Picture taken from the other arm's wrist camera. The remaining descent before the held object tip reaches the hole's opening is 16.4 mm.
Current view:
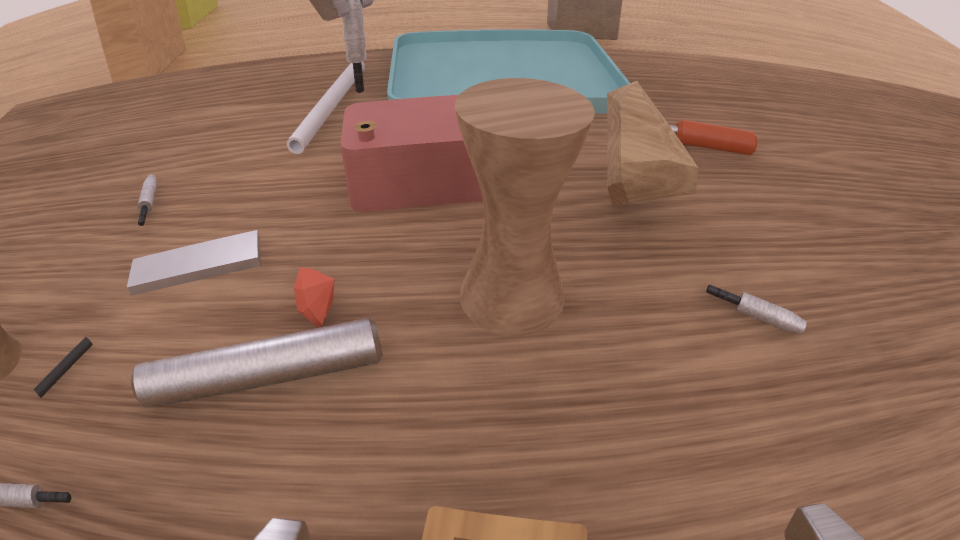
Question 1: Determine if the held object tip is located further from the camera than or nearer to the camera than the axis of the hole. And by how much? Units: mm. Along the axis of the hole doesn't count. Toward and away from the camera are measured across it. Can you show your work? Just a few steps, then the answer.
Tip at (360, 91), hole at (365, 126)
Gap along the axis ≈ 16.4 mm
Pushed straight in, it lands at (364, 127)
Its miss has a component of 0.9 px nearer to the camera
Scale that way ≈ 1.09 px/mm
Offset = 0.9 / 1.09 = 0.8 mm
Final answer: nearer, 0.8 mm
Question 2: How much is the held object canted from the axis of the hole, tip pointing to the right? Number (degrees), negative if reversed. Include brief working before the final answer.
Tip at (360, 91)
30 mm back along its center line: (352, 20)
If it were straight, that would be at (352, 20)
The difference has a component of 0.0 px to the left
At about 2.67 px/mm, that's 0.0 / 2.67 = 0.0 mm
Its top leans asin(0.0 / 30) = 0° that way
Final answer: 0
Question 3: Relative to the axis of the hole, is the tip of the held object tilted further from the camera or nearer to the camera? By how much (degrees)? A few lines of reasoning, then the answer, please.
Tip at (360, 91)
30 mm back along its center line: (352, 20)
If it were straight, that would be at (352, 20)
The difference has a component of 0.0 px nearer to the camera
At about 0.72 px/mm, that's 0.0 / 0.72 = 0.0 mm
Its top leans asin(0.0 / 30) = 0° that way
Final answer: 0°
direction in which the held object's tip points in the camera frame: [-0.01, 0.73, 0.68]
